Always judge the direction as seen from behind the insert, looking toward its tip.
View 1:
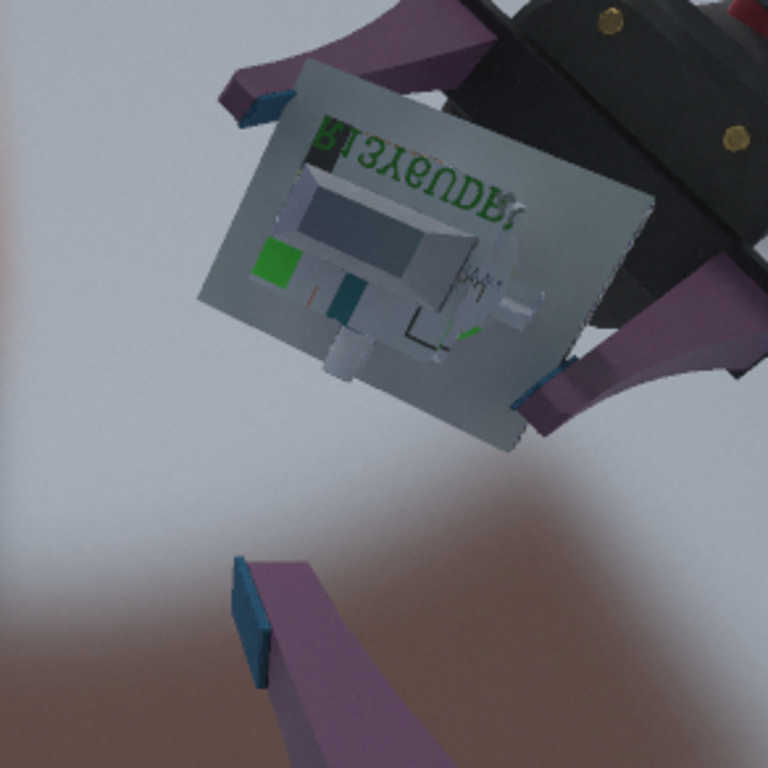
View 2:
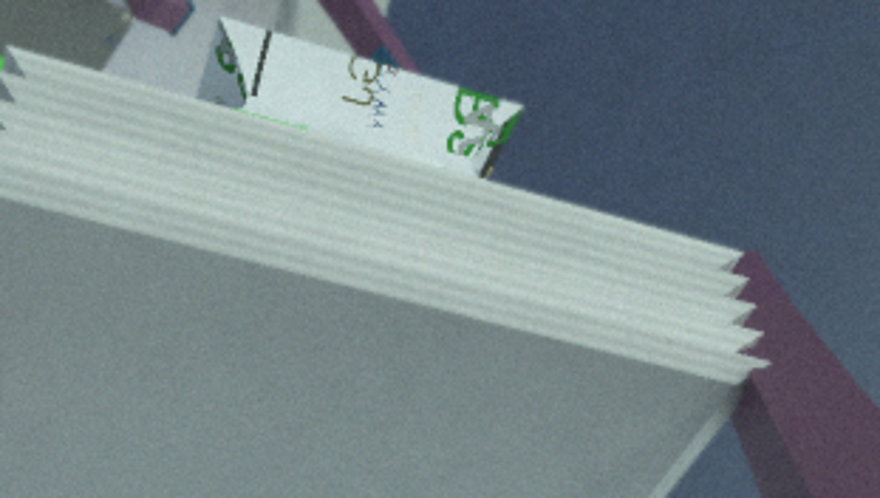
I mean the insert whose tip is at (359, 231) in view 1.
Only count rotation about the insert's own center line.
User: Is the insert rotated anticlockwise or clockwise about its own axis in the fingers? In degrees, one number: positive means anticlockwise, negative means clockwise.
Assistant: -20
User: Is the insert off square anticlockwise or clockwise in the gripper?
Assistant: clockwise
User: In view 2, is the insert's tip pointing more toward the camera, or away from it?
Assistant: away
